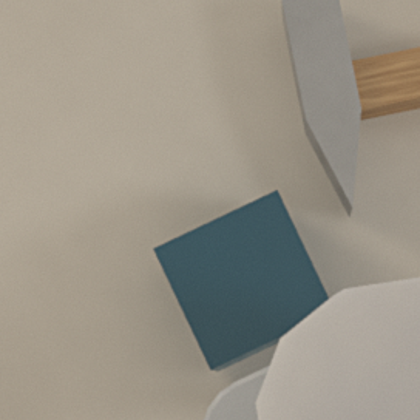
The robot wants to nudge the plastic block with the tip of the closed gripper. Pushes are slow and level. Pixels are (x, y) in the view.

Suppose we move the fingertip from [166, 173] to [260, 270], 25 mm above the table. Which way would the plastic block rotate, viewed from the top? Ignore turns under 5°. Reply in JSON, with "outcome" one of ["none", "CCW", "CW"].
{"outcome": "CW"}
